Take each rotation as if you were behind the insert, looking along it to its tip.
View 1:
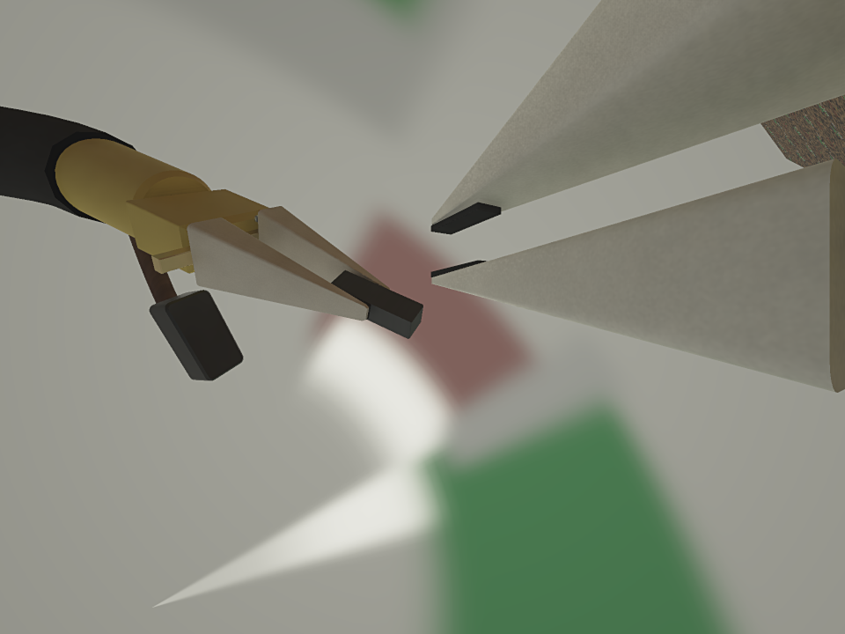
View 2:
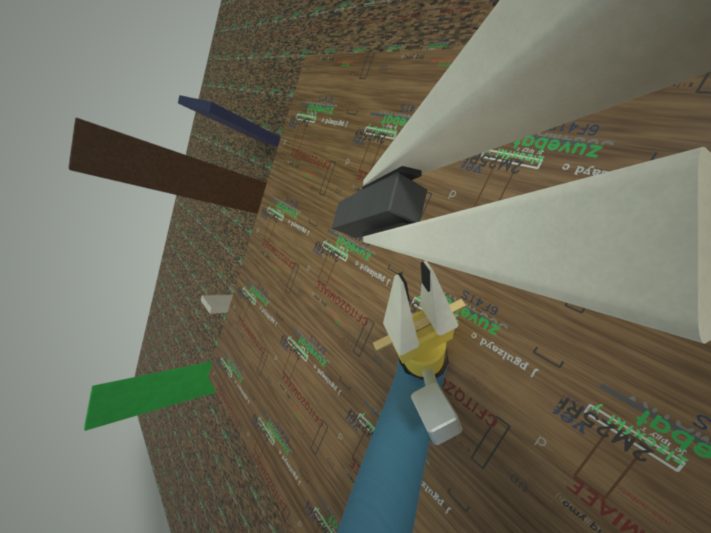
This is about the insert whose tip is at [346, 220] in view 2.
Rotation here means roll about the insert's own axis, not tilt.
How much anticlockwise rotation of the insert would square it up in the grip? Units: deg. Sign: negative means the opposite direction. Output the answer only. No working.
16.5

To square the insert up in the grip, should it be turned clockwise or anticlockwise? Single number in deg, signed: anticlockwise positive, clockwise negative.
16.5
